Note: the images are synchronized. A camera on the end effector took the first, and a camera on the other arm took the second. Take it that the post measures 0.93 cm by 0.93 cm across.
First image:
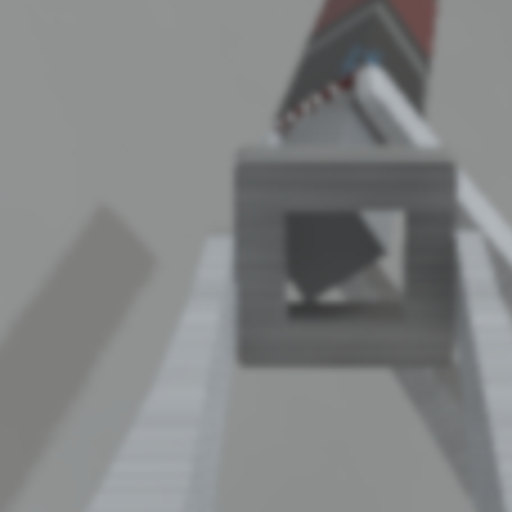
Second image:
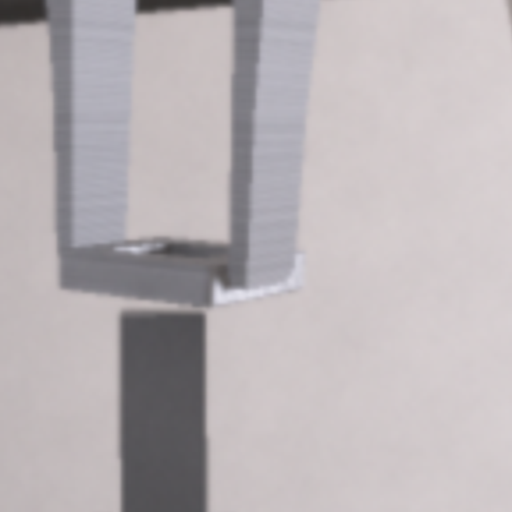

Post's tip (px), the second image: (162, 311)
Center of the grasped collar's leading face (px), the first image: (345, 247)

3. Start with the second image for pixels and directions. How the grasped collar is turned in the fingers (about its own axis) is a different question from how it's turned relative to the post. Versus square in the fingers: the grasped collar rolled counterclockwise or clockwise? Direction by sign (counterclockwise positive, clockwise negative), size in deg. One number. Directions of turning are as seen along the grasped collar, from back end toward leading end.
0

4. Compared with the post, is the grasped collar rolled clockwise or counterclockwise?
Clockwise

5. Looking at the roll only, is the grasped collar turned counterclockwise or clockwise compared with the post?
Clockwise
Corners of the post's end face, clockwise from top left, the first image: (250, 225), (332, 173), (389, 253), (306, 305)
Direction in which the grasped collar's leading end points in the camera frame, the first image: [-0.01, -0.22, 0.97]
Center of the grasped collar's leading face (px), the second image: (183, 289)

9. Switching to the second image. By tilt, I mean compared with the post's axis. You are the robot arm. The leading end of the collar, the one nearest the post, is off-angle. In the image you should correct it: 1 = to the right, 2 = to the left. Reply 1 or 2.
1

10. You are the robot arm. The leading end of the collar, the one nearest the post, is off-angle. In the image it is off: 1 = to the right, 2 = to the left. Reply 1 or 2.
2

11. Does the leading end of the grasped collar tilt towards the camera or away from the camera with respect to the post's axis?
Away

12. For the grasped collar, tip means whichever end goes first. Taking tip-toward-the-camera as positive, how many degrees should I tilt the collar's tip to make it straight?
5 degrees
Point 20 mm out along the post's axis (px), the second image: (161, 128)
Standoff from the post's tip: 2.5 mm
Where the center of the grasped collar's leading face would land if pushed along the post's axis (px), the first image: (347, 238)
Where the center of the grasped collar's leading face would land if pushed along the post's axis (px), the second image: (183, 312)
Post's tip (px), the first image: (319, 239)
